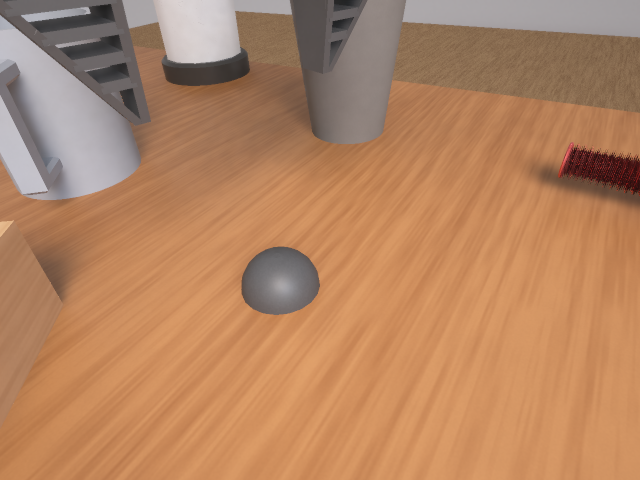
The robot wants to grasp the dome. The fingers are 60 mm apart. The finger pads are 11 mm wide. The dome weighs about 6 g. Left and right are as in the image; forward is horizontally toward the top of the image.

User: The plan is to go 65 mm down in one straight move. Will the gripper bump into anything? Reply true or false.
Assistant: false
